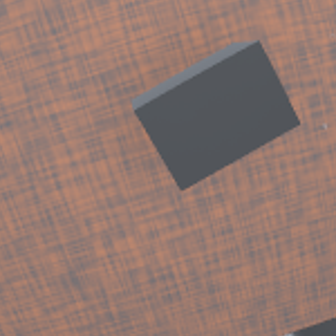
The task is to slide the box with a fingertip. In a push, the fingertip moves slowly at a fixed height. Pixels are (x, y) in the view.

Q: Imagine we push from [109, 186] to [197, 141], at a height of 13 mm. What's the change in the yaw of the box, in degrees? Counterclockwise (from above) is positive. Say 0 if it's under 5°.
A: 18
